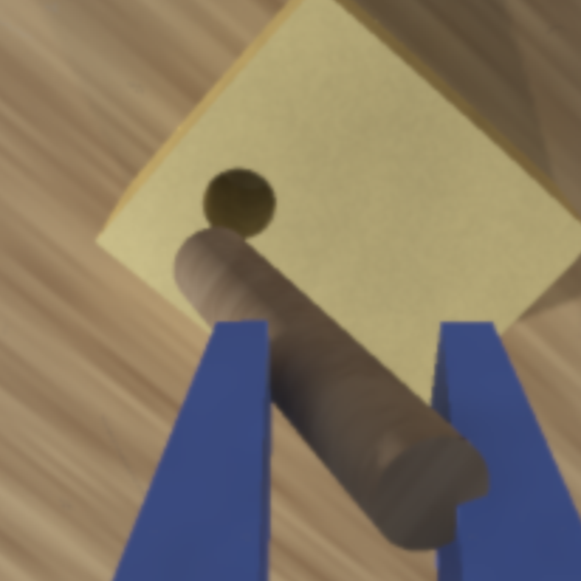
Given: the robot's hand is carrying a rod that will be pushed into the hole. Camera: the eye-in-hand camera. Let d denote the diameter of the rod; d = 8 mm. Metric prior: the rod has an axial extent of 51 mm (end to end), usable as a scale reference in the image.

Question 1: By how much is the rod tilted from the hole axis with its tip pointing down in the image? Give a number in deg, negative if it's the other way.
0
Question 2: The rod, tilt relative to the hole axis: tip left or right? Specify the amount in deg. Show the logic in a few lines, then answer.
Tip at [213, 266]
50 mm back along its center line: [427, 489]
If it were straight, that would be at [151, 508]
The difference has a component of 275.6 px right
At about 16.22 px/mm, that's 275.6 / 16.22 = 17.0 mm
Its tail end leans asin(17.0 / 50) = 20° that way, so its tip points left
So: 20 degrees left
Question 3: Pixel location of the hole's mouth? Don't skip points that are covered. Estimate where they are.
[239, 204]
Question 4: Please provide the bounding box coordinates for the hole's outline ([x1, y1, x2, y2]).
[202, 168, 276, 239]
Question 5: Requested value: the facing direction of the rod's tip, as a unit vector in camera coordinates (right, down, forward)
[-0.34, -0.39, 0.86]
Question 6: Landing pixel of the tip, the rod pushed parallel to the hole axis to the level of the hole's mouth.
[230, 200]
